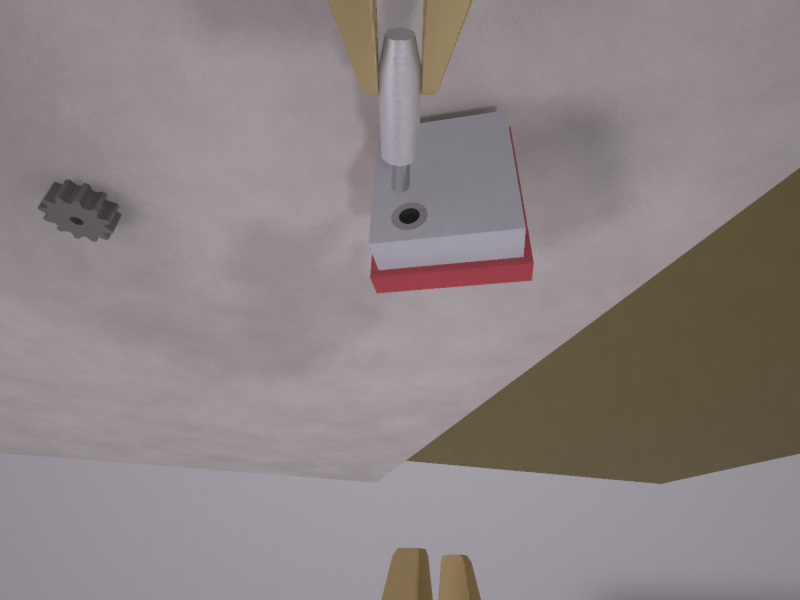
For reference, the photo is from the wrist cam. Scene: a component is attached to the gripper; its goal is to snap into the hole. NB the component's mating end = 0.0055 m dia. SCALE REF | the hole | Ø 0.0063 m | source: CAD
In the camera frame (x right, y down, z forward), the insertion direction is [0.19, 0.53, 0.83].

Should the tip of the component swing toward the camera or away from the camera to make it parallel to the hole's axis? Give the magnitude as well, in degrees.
3° away
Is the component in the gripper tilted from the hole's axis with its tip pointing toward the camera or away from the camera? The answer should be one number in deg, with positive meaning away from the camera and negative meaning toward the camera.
-3
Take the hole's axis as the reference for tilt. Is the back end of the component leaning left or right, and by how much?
Right, 11°
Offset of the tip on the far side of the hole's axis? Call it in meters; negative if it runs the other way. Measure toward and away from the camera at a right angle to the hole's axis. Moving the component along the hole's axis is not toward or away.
0.0034
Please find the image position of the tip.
(400, 188)
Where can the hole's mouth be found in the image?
(409, 216)
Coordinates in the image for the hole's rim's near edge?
(411, 223)
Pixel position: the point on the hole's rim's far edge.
(407, 208)
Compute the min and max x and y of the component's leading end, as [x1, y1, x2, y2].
[393, 183, 406, 192]
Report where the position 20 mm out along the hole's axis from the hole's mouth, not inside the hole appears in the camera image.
(396, 162)
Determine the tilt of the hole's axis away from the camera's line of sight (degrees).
44
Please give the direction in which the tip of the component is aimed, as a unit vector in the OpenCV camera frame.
[0.00, 0.60, 0.80]
